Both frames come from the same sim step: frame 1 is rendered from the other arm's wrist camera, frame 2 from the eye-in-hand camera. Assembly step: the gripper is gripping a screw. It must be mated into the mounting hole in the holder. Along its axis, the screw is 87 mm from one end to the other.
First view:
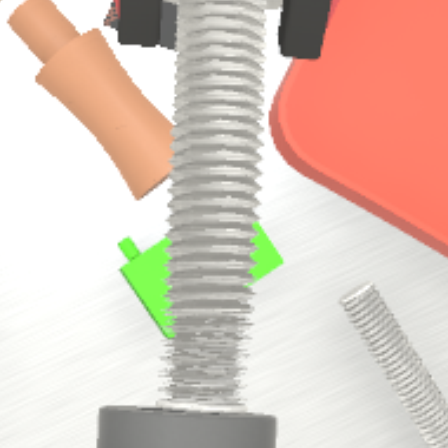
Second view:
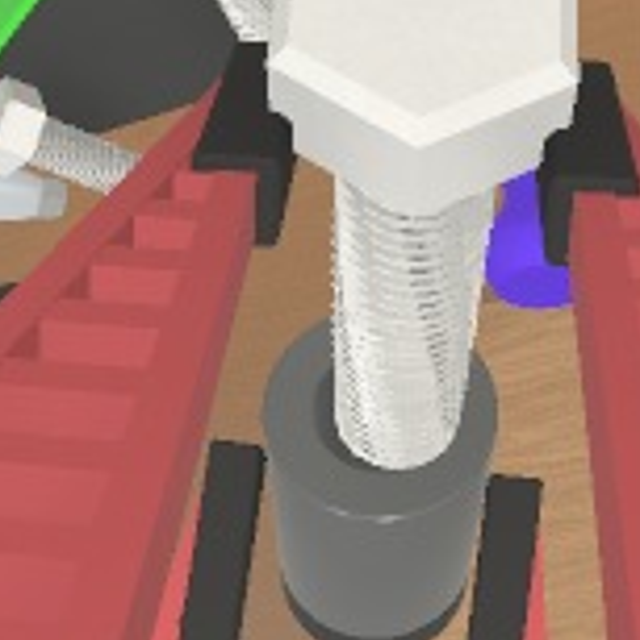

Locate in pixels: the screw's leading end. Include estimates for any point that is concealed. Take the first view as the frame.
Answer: (201, 410)
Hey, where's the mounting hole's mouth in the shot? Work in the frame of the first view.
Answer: (188, 411)
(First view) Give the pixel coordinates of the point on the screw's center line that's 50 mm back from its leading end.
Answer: (217, 115)
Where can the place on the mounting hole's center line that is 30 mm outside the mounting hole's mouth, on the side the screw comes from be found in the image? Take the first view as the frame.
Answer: (197, 232)
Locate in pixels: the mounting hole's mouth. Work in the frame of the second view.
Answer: (380, 409)
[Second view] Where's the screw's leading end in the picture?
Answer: (397, 414)
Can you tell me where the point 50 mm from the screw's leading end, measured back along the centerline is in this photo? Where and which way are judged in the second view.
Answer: (412, 215)
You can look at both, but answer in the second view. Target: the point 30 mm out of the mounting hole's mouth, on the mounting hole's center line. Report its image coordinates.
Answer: (383, 299)
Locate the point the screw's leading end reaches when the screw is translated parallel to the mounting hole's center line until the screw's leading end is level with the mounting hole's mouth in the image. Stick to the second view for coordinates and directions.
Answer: (397, 415)
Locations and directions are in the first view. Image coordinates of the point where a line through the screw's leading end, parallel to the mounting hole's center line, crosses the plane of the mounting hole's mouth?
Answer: (201, 412)
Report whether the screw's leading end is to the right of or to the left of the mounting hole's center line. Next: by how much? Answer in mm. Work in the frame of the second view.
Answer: Right, 2.2 mm
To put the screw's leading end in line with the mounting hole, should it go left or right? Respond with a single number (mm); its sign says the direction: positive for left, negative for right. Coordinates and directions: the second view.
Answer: 2.2
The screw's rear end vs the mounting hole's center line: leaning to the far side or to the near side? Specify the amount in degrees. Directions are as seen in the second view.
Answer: 0°
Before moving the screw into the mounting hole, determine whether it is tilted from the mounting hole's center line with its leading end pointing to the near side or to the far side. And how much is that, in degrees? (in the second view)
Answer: 0°
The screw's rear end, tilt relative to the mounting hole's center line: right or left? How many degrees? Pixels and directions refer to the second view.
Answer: Right, 1°
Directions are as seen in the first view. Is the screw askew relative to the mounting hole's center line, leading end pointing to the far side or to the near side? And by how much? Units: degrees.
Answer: 0°
